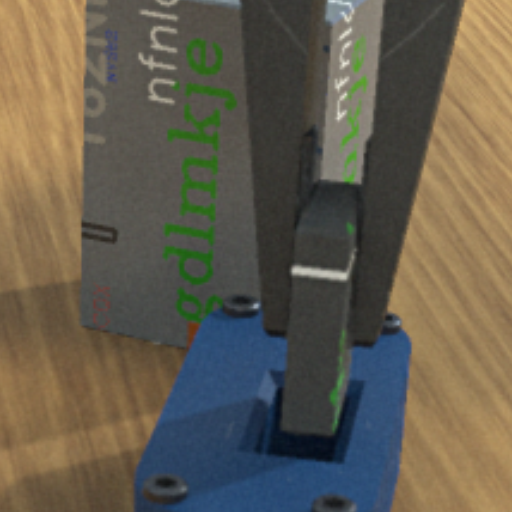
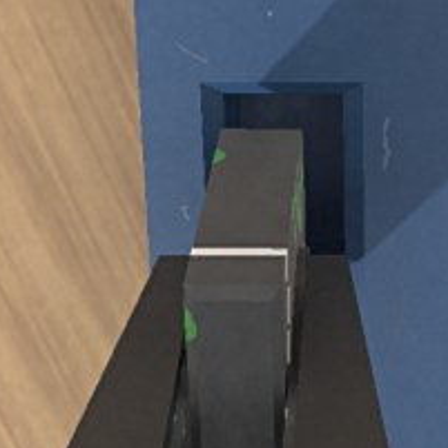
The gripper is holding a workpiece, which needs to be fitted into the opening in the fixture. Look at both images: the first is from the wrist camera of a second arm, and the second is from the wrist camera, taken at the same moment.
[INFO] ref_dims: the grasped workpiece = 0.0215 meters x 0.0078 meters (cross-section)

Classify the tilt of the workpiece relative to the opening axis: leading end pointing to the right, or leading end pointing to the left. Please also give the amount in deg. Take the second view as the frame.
0 degrees
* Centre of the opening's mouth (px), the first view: [303, 414]
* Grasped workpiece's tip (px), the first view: [316, 407]
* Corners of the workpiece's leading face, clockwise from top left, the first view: [305, 377], [343, 382], [327, 437], [287, 432]
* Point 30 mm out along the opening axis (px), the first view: [317, 230]
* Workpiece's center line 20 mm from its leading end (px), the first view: [325, 285]
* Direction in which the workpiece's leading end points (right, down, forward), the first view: [-0.09, 0.87, 0.49]
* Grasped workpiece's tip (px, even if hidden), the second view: [265, 224]
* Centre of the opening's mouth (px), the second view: [285, 218]
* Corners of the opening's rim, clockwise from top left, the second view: [221, 100], [342, 100], [345, 328], [230, 328]
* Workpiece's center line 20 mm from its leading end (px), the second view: [249, 327]
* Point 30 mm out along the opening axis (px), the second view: [264, 379]
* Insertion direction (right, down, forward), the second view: [0.00, -0.37, 0.93]
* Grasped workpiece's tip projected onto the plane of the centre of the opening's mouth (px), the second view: [266, 217]
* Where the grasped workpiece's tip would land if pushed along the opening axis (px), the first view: [315, 416]
